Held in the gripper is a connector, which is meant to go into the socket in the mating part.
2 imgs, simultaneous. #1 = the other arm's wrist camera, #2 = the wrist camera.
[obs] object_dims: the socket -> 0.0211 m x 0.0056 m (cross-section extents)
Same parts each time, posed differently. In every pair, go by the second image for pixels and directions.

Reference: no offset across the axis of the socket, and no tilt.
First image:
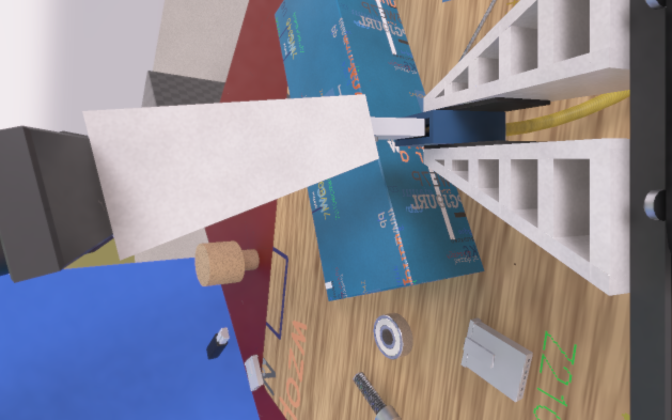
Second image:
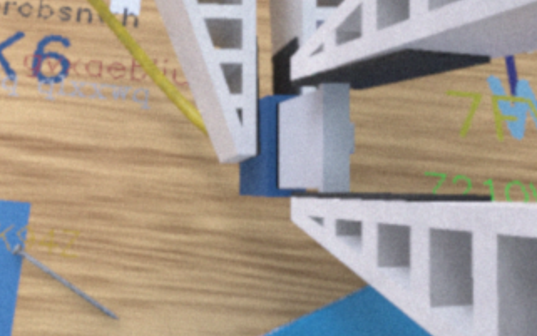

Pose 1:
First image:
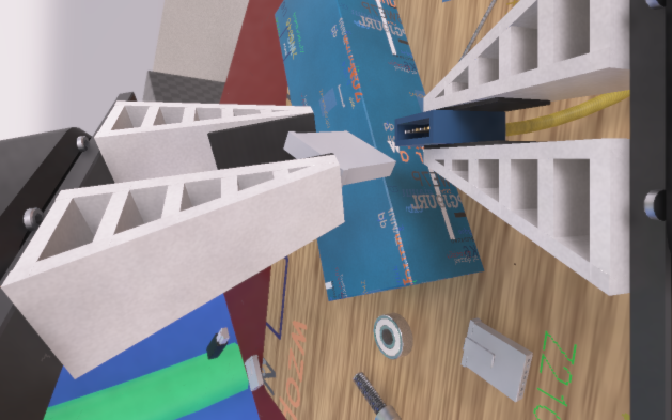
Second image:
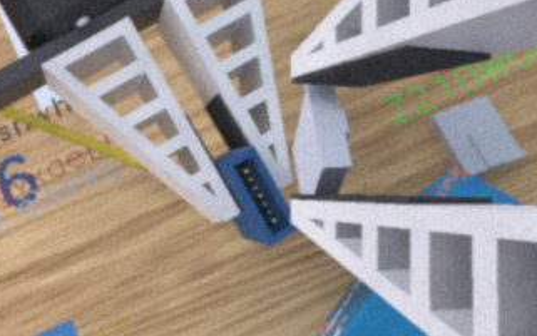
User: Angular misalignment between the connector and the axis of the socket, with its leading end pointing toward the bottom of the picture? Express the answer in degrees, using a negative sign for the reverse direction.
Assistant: 30.0
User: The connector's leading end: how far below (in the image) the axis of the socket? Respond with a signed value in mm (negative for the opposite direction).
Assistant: -3.3
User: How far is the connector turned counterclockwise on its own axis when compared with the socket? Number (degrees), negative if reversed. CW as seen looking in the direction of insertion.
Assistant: -30.2
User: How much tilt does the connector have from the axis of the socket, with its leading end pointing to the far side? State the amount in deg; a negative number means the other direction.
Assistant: 14.0
